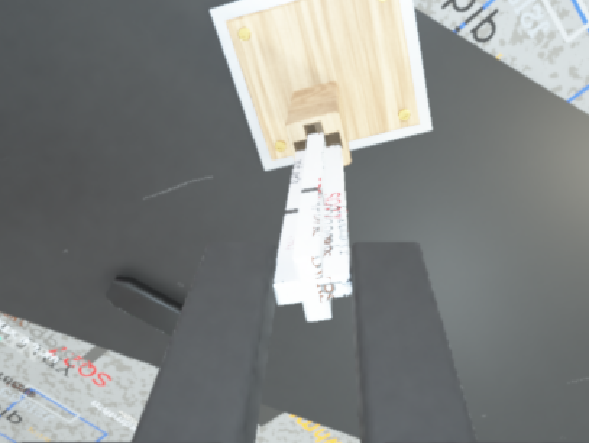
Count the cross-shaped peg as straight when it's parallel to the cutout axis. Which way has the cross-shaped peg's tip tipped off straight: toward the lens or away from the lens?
Away from the lens, by 2°.
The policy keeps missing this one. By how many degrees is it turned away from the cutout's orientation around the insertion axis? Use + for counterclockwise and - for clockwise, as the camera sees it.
-5°
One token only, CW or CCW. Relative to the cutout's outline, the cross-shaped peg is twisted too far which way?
CW
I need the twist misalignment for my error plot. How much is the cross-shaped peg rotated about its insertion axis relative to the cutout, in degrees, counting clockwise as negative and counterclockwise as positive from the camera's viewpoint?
-5°
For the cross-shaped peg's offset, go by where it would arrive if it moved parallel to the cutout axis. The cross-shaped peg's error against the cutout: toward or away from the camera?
Away
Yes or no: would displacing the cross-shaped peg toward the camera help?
Yes
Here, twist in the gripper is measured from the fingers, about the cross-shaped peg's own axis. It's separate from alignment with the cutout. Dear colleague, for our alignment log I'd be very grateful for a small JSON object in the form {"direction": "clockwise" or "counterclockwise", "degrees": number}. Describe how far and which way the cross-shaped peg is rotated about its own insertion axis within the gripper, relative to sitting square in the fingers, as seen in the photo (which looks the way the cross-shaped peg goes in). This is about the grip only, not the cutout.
{"direction": "counterclockwise", "degrees": 9}
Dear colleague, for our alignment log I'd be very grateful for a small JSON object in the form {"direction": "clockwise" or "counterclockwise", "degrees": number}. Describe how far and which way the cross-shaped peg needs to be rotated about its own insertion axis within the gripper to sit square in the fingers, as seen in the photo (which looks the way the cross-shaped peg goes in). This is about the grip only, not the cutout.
{"direction": "clockwise", "degrees": 9}
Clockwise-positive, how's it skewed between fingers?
-9°
